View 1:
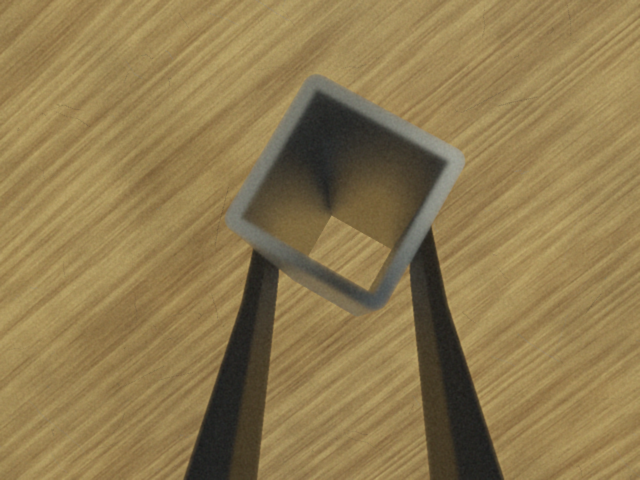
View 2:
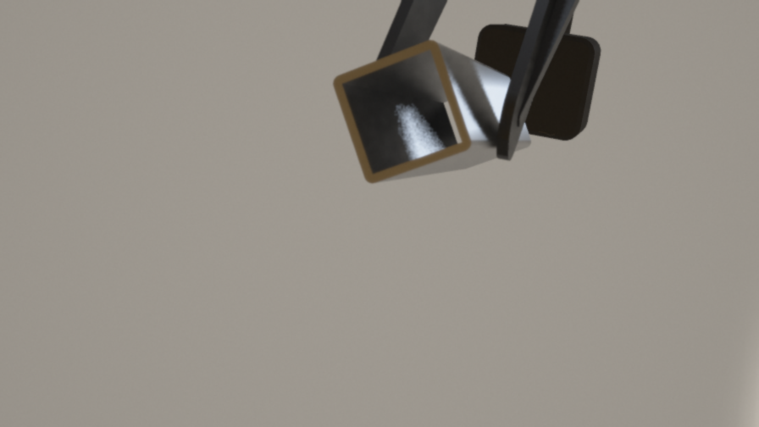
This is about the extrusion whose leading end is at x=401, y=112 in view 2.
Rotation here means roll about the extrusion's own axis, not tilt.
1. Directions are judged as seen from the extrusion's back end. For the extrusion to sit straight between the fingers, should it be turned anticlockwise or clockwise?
Anticlockwise
